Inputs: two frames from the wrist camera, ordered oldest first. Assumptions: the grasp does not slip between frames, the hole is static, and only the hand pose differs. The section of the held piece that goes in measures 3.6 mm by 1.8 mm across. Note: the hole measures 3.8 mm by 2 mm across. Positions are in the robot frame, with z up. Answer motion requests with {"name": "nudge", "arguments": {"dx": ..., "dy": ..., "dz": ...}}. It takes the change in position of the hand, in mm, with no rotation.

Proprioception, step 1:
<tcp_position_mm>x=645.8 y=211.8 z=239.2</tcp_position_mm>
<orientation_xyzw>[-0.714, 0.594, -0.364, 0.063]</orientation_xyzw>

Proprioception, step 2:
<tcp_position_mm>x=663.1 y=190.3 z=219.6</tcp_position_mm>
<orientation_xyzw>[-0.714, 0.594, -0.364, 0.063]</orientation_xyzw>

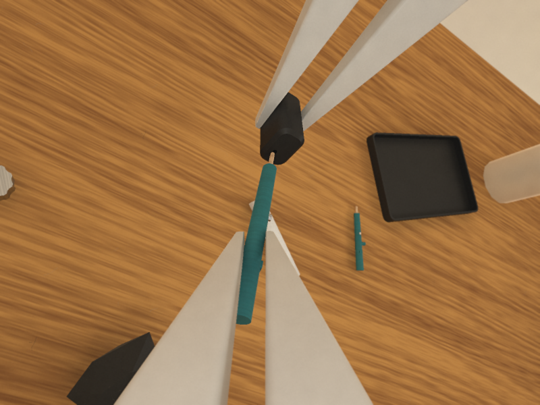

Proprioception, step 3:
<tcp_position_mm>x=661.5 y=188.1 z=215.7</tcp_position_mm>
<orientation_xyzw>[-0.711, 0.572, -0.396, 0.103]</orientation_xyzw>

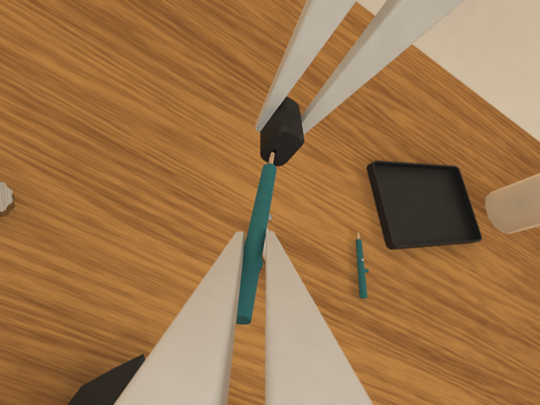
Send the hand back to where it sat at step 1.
{"name": "nudge", "arguments": {"dx": -15.7, "dy": 23.7, "dz": 23.5}}
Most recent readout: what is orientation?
[-0.711, 0.572, -0.396, 0.103]
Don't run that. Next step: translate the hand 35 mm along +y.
{"name": "nudge", "arguments": {"dx": 0.0, "dy": 35.0, "dz": 0.0}}
